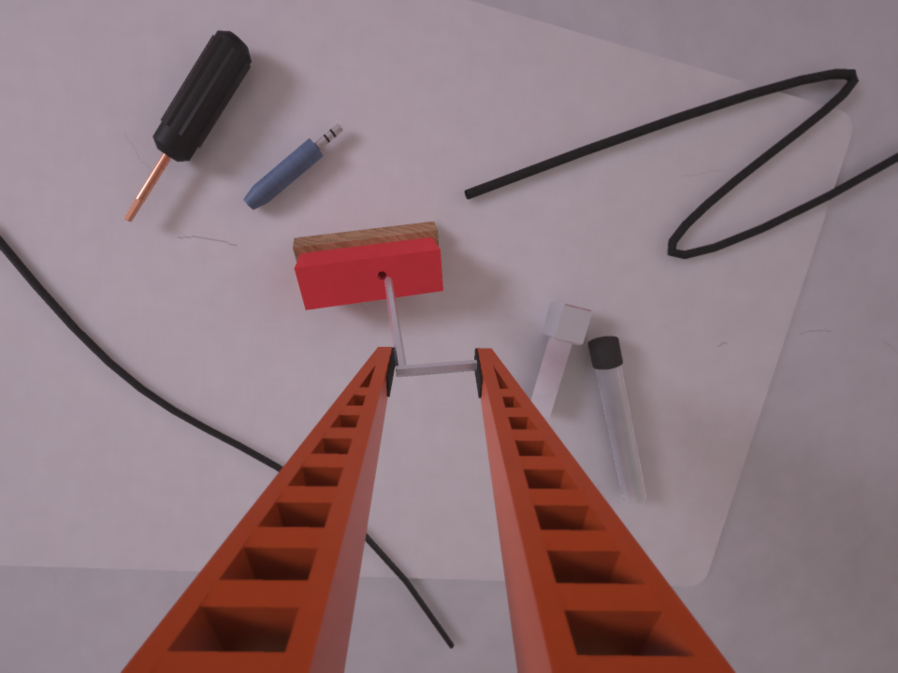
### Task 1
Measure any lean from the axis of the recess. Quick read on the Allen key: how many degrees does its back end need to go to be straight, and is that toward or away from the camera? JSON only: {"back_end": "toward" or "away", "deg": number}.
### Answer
{"back_end": "toward", "deg": 4}
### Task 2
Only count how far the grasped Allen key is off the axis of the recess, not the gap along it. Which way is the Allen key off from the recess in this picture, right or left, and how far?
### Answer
Right, 2.1 mm
